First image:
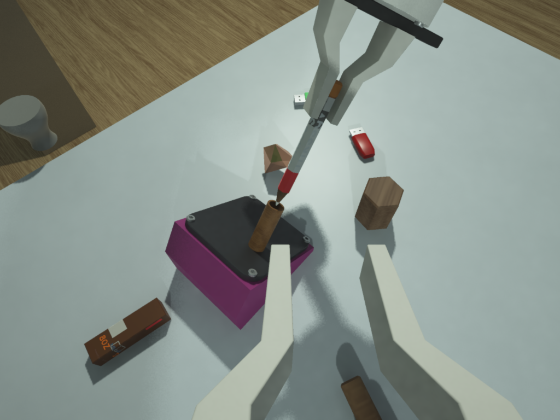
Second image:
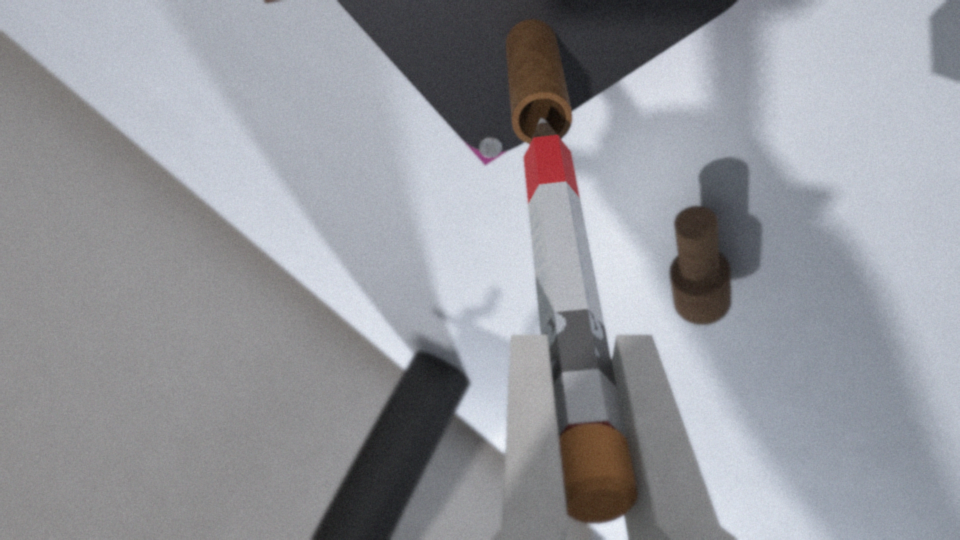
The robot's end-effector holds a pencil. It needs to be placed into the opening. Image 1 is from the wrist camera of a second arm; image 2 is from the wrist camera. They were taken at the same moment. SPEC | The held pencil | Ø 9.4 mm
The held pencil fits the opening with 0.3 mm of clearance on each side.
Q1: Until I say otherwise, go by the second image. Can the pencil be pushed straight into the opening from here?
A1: Yes. It's lined up and straight, so push it straight in.
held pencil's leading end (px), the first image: [276, 205]
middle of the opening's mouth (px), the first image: [276, 205]
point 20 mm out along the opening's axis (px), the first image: [287, 181]
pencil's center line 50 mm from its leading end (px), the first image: [306, 142]
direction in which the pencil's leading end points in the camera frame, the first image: [-0.39, 0.78, 0.49]
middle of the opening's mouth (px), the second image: [542, 119]
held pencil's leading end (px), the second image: [542, 120]
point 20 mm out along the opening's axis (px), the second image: [549, 172]
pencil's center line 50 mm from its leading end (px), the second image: [564, 276]
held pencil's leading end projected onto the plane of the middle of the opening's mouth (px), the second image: [542, 119]
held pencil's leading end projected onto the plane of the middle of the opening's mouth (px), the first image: [275, 205]
